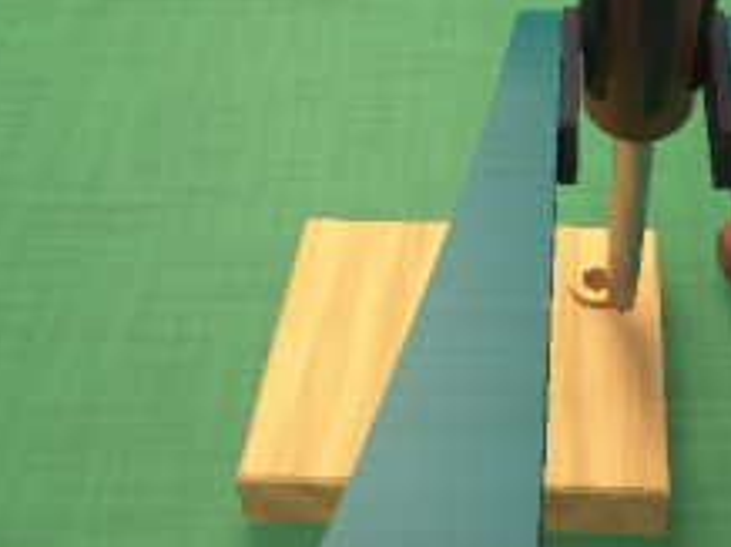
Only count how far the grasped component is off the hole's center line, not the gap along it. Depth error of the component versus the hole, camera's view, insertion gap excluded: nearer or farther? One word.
nearer
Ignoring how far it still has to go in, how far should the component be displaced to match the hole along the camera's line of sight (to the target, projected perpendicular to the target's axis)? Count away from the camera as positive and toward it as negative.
+5.2 mm
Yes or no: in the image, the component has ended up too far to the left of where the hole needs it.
No
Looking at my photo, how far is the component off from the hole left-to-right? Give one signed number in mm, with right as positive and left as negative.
+4.0 mm
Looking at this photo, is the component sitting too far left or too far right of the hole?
It's sitting too far right.
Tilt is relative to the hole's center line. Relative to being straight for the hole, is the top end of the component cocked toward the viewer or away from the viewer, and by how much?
Toward the viewer, 20°
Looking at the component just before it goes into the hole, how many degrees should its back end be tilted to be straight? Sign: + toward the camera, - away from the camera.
-20°
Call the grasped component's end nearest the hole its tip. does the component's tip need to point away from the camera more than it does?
no
